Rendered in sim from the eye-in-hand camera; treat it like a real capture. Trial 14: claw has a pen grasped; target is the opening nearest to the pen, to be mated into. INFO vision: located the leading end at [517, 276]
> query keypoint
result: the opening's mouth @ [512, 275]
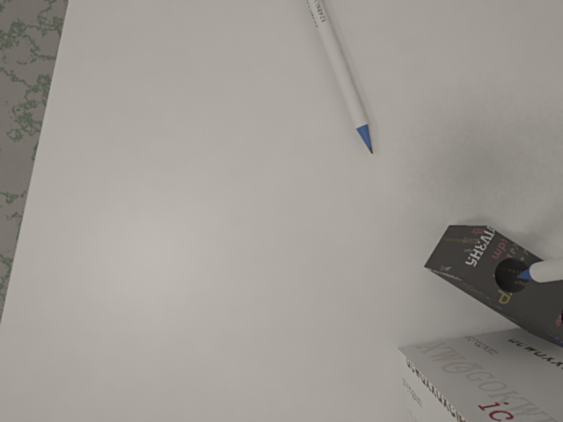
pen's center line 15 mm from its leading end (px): [540, 272]
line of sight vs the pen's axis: 30.6°
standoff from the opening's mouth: 1.6 mm
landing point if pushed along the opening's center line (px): [515, 276]
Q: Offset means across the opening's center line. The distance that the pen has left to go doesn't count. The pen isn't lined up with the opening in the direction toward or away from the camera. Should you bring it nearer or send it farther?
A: Nearer
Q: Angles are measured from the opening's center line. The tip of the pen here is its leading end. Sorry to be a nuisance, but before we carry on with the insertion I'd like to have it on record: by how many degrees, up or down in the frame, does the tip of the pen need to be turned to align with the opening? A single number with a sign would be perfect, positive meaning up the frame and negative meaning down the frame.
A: +13.2°
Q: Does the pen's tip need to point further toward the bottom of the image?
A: No
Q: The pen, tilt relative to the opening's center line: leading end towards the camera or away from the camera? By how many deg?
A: away, 3.2°
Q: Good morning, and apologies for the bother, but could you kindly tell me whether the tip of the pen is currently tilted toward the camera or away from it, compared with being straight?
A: Away
